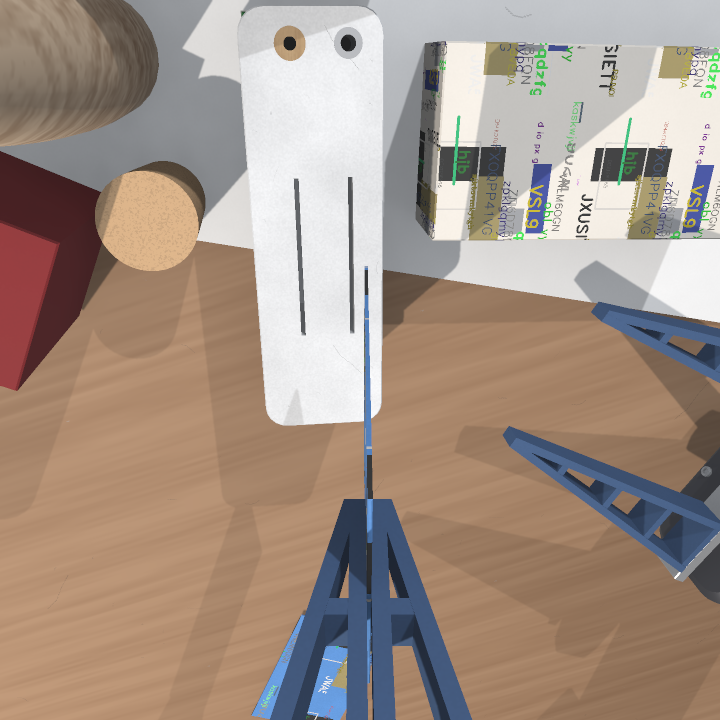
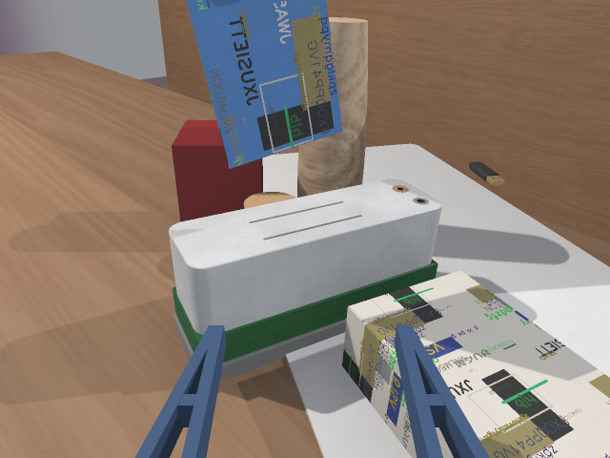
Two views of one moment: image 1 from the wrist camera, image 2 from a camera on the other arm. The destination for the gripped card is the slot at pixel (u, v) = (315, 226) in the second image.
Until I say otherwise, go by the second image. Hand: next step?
Tilt the gripped card's tail end 11 degrees right, pivoting on its tip. Move the gripped card 13 mm right and 8 mm away from the camera. Then guide it straight in.
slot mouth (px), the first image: (351, 259)
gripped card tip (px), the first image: (365, 349)
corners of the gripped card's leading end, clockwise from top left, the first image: (364, 270), (367, 270), (366, 417), (363, 417)
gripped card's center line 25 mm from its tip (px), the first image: (366, 401)
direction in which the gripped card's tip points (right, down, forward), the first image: [0.00, -0.56, 0.83]
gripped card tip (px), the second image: (288, 149)
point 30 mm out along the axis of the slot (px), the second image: (318, 168)
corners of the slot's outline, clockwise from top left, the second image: (264, 238), (359, 215), (361, 216), (266, 239)
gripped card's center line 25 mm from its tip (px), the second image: (277, 89)
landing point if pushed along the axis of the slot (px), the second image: (287, 234)
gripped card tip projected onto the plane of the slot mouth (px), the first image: (353, 301)
